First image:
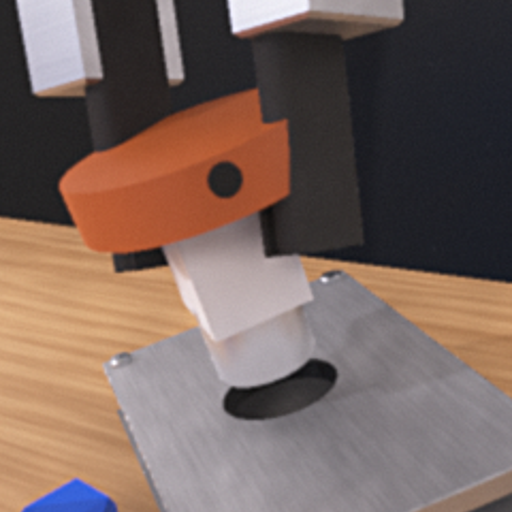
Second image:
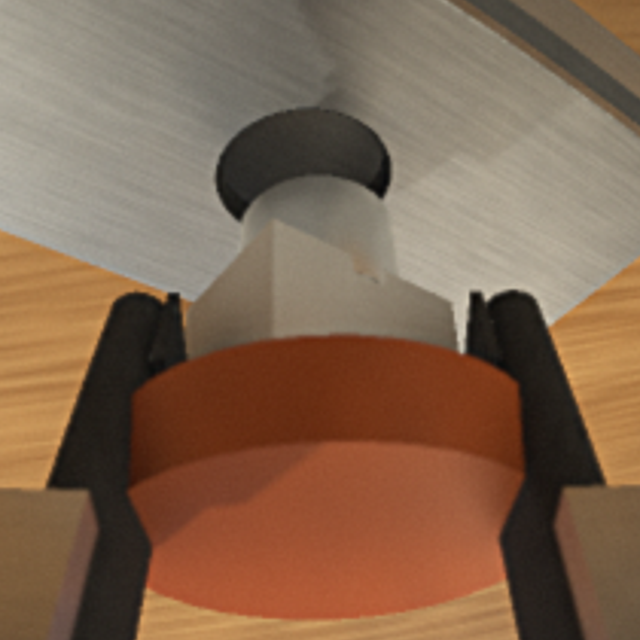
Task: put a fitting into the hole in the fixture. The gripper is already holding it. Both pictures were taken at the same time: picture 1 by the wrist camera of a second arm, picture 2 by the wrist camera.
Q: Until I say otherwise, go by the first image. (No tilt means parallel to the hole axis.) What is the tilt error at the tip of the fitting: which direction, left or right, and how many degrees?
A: Right, 3°
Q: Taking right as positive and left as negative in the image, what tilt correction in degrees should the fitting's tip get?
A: -3°
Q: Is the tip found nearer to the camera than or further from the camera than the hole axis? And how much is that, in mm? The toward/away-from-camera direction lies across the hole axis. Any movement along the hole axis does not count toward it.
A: Nearer, 3 mm
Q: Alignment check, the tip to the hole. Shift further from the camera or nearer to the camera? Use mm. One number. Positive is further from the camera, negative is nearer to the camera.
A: 3
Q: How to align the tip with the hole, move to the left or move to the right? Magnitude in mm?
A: Right, 1 mm
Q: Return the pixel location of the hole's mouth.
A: [279, 388]
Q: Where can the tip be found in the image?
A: [268, 361]
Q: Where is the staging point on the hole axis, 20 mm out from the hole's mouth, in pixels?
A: [257, 316]
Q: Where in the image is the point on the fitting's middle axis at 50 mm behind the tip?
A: [194, 163]
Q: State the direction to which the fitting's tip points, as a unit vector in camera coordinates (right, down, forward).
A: [0.32, 0.80, 0.51]
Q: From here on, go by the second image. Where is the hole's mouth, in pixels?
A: [303, 178]
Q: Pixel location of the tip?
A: [316, 227]
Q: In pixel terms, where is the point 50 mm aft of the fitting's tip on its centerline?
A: [327, 509]
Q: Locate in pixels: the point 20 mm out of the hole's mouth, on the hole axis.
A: [312, 266]
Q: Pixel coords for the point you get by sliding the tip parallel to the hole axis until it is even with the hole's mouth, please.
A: [312, 189]
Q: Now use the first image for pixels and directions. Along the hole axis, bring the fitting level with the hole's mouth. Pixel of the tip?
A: [278, 393]
